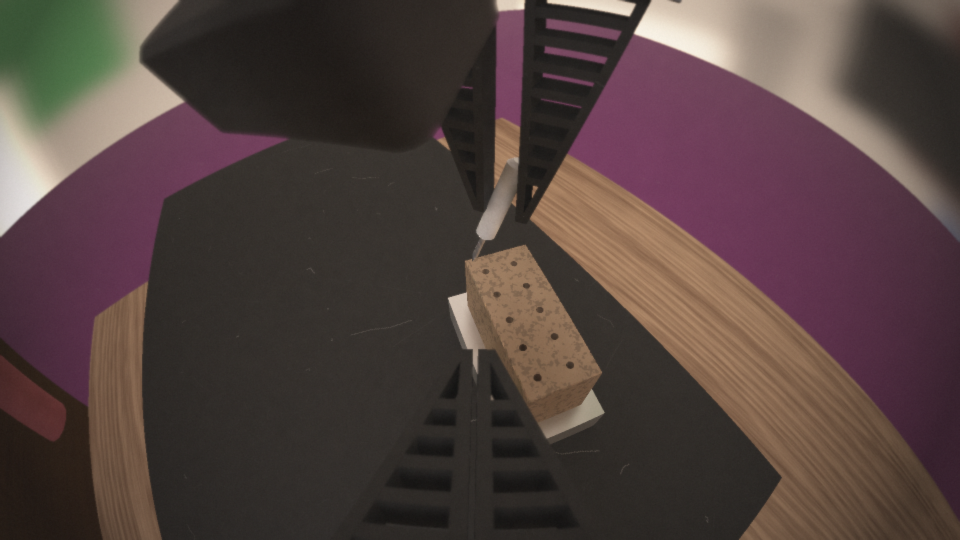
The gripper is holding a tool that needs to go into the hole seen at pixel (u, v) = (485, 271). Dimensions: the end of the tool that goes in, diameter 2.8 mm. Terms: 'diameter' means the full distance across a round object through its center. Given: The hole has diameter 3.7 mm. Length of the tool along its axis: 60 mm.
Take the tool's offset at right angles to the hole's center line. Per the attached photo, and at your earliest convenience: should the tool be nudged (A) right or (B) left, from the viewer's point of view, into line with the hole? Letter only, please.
A
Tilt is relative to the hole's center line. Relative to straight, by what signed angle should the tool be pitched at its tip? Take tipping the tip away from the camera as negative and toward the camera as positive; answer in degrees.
-3°
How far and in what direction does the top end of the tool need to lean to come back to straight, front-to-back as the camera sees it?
3° toward the camera
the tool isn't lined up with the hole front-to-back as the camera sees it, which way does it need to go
back, away from the camera
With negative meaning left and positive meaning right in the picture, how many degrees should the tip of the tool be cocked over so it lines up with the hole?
20°
